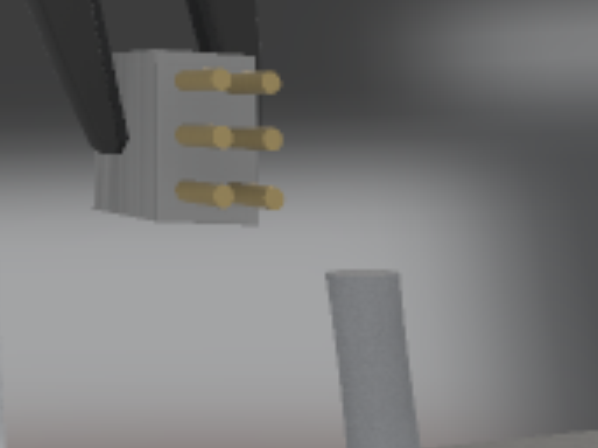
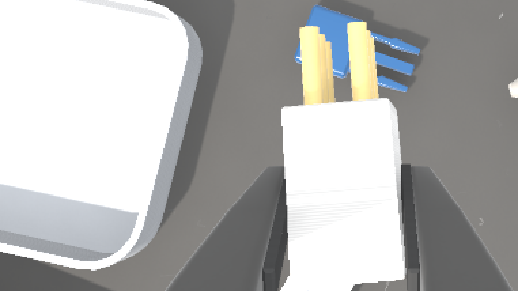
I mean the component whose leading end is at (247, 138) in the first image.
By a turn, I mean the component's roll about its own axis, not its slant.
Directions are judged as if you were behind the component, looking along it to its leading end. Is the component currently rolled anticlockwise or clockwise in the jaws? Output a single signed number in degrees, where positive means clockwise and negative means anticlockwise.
-4
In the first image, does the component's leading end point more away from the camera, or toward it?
toward
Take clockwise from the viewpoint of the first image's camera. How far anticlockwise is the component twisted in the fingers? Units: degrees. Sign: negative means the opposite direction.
-4
